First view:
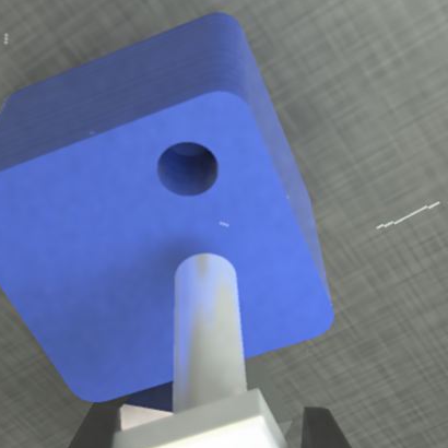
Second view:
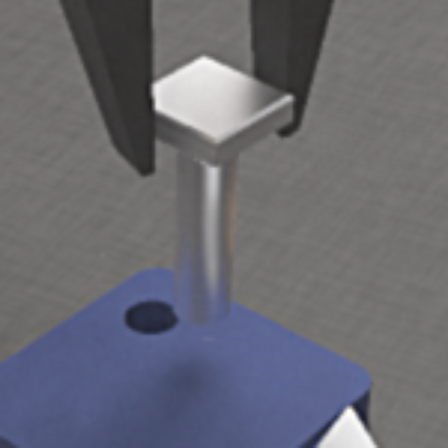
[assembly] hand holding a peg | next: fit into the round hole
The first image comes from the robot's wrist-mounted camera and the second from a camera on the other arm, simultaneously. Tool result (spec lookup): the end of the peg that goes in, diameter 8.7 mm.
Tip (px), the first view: [205, 278]
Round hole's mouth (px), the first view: [187, 169]
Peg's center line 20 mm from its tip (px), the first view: [209, 379]
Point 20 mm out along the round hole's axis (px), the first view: [183, 248]
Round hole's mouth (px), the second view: [151, 317]
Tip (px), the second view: [201, 307]
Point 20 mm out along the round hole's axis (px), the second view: [148, 212]
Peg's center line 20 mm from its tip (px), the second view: [205, 196]
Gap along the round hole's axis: 9.4 mm
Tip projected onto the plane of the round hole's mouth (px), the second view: [202, 356]
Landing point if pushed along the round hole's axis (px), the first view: [206, 241]

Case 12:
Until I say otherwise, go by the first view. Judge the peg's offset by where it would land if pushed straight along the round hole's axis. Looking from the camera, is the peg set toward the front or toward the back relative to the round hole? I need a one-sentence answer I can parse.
It is set toward the back.

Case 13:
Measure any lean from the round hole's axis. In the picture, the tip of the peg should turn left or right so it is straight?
right

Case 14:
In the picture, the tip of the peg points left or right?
left

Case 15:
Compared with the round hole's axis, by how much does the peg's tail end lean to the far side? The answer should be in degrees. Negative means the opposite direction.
0.9

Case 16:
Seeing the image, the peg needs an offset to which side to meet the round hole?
The left

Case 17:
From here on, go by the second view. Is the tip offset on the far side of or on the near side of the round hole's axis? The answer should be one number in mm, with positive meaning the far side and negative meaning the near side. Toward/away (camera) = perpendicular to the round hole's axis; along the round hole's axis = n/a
-10.1
